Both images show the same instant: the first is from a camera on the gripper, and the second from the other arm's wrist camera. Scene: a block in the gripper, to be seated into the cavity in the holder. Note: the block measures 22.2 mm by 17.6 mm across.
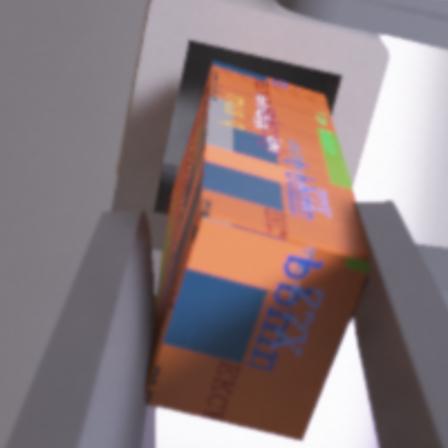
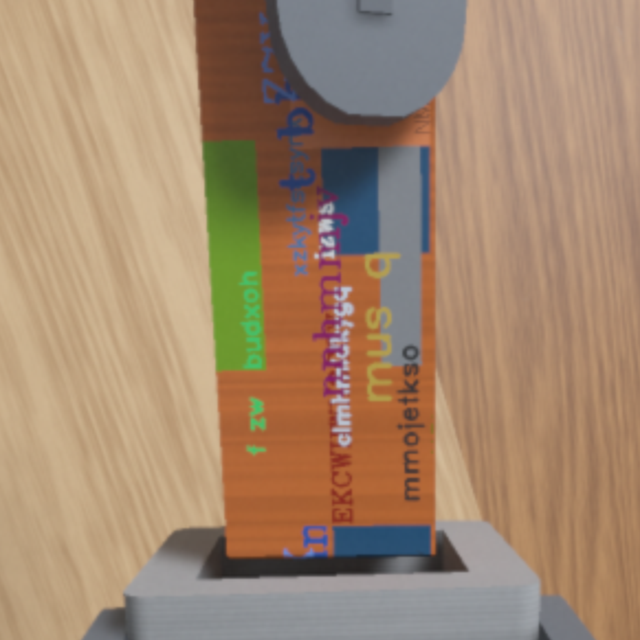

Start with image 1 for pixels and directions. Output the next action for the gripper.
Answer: Roll the block 5° counterclockwise, as seen from its rear end. Then guide it straight in.

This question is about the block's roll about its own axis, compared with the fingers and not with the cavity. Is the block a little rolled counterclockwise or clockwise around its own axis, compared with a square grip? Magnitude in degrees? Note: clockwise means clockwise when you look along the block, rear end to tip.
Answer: 20° clockwise
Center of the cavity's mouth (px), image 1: (246, 144)
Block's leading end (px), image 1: (247, 144)
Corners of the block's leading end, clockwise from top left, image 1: (212, 59), (323, 94), (278, 222), (172, 192)
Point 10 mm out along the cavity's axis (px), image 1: (246, 166)
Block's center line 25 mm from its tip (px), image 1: (249, 204)
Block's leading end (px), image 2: (336, 542)
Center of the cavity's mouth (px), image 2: (332, 552)
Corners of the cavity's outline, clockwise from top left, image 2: (219, 535), (443, 529), (470, 572), (195, 579)
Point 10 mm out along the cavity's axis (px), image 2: (330, 465)
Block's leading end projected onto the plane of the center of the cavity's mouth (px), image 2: (337, 552)
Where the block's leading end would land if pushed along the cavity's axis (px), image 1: (247, 141)

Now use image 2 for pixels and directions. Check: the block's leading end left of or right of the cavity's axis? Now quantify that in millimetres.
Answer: 1 mm right
